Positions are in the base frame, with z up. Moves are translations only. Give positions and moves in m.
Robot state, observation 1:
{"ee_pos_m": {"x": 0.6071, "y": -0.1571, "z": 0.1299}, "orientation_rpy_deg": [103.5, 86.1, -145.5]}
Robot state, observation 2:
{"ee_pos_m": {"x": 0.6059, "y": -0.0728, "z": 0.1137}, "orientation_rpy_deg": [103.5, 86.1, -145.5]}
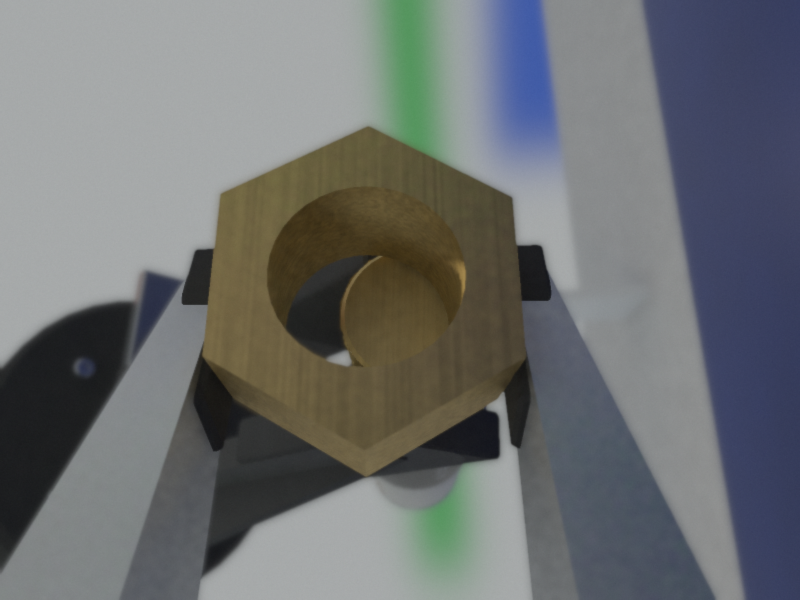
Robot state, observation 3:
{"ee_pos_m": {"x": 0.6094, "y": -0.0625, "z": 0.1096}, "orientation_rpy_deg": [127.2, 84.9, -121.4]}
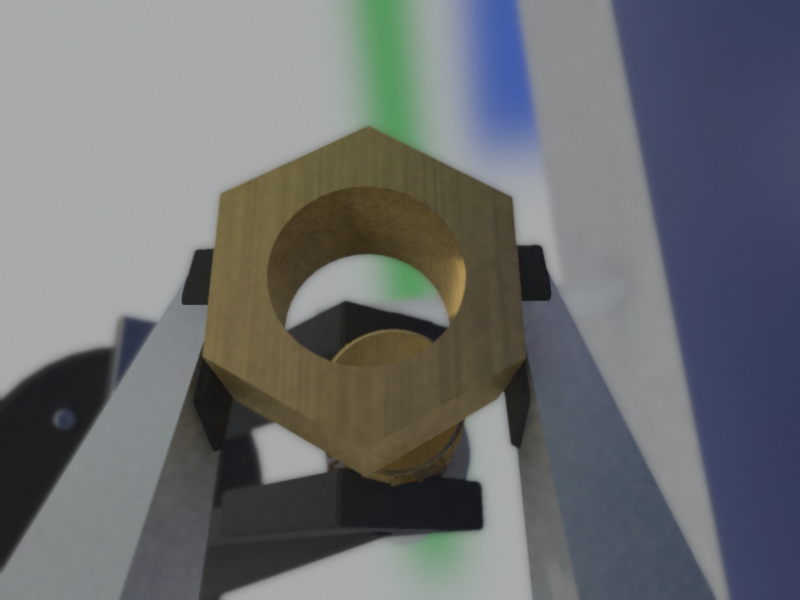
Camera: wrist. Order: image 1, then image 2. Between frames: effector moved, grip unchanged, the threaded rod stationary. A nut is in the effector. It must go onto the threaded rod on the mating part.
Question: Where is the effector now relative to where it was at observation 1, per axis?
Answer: {"x": 0.0023, "y": 0.0946, "z": -0.0203}
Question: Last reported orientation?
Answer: [127.2, 84.9, -121.4]
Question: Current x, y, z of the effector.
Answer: {"x": 0.6094, "y": -0.0625, "z": 0.1096}
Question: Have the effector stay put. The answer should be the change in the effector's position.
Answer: {"x": 0.0000, "y": 0.0000, "z": 0.0000}
